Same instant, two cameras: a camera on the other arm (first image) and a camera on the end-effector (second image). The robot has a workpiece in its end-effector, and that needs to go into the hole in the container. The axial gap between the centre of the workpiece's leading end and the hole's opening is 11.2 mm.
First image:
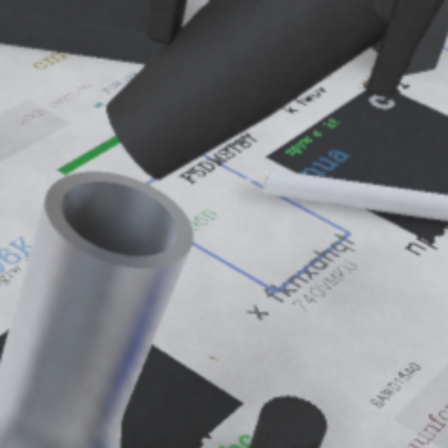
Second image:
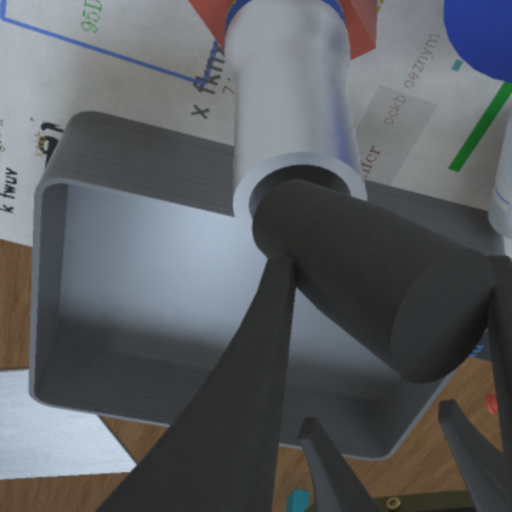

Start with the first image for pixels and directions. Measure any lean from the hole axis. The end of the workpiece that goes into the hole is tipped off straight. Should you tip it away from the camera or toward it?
away
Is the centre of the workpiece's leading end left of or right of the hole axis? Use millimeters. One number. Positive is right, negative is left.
-1.7
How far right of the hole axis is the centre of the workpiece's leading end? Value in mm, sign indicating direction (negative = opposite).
-1.7
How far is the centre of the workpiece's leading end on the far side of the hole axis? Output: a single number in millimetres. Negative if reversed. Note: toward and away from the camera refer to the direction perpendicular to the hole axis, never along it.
6.8
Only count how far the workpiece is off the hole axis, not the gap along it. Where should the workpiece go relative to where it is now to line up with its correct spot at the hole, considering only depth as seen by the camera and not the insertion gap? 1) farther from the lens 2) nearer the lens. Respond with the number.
2
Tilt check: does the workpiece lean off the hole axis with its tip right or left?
Left
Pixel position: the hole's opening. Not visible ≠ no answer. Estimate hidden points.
(119,217)
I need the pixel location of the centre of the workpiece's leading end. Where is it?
(135,141)
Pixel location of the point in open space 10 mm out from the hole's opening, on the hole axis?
(135,170)
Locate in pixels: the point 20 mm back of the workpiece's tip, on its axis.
(230,67)
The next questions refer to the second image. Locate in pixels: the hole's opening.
(300,204)
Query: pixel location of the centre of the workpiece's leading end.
(288,219)
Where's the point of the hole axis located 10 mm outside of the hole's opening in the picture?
(303,238)
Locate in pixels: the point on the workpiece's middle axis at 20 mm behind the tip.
(352,259)
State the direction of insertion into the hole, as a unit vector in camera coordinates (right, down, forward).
[-0.15, -0.64, 0.76]
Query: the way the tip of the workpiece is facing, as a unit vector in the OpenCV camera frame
[-0.64, -0.31, 0.70]
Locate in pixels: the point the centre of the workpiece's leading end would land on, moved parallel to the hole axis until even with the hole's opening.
(286,181)
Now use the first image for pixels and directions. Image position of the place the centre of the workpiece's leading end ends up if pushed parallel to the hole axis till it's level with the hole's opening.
(117,194)
